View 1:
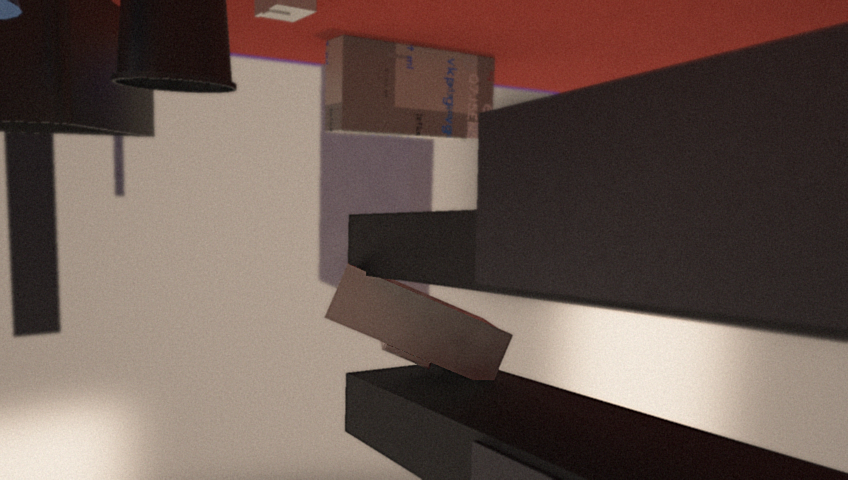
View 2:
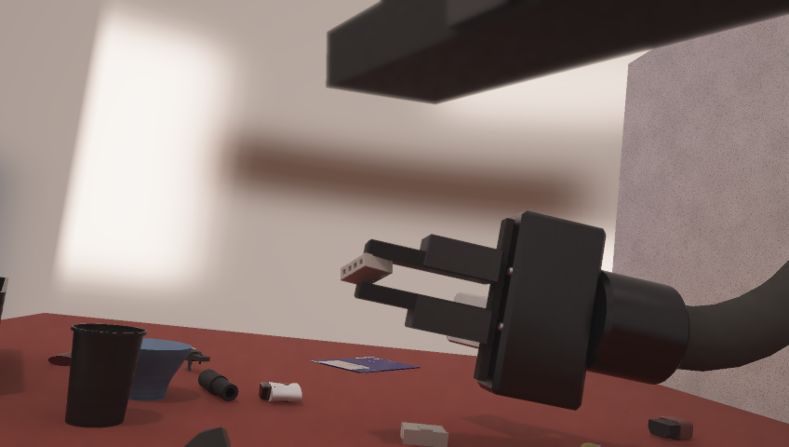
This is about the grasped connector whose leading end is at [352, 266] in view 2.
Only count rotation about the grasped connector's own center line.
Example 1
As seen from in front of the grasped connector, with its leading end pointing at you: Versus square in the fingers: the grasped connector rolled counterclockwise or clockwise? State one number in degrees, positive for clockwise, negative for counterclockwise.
-22.5

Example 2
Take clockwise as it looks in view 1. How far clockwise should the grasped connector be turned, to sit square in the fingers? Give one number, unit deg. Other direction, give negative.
-22.5

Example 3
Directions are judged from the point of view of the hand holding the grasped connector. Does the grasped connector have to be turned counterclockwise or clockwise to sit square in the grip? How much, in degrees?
counterclockwise, 22.5°

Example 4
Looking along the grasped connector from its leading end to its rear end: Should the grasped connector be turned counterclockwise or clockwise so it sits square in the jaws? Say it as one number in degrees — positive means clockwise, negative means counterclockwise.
22.5

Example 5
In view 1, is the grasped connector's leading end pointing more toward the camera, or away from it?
away
